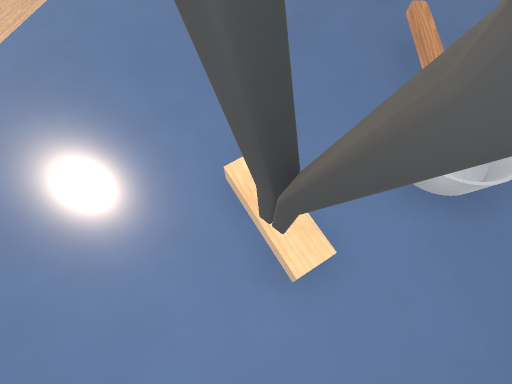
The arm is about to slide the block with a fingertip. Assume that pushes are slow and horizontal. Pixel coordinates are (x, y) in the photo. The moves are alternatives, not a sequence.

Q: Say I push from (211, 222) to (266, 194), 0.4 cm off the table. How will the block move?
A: It slides, and turns clockwise by about 30° (seen from above).

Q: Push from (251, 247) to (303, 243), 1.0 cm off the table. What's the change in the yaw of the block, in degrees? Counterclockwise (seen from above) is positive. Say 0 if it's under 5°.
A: 29

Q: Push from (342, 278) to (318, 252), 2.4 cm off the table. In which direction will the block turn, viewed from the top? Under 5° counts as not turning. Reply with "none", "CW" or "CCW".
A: none

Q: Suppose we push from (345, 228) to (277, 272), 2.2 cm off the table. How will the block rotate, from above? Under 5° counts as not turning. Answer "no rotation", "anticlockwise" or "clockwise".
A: clockwise

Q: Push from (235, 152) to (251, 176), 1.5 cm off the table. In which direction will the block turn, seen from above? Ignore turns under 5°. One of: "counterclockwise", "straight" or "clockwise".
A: straight

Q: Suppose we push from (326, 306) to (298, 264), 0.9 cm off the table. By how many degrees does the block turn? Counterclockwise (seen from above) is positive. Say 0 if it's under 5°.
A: 0

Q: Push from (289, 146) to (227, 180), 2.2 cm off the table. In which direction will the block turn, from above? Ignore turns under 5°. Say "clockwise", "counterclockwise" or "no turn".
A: counterclockwise

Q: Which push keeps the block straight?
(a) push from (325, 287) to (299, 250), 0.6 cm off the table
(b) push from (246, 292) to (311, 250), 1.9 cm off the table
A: (a)

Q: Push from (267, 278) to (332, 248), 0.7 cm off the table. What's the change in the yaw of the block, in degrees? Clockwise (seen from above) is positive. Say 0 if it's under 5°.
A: -38

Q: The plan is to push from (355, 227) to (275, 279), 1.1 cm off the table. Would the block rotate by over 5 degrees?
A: Yes

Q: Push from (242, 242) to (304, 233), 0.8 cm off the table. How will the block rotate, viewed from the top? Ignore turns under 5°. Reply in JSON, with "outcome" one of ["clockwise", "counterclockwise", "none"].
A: {"outcome": "counterclockwise"}

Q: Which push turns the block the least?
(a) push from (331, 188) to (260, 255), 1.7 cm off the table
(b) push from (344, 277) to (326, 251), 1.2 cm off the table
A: (b)
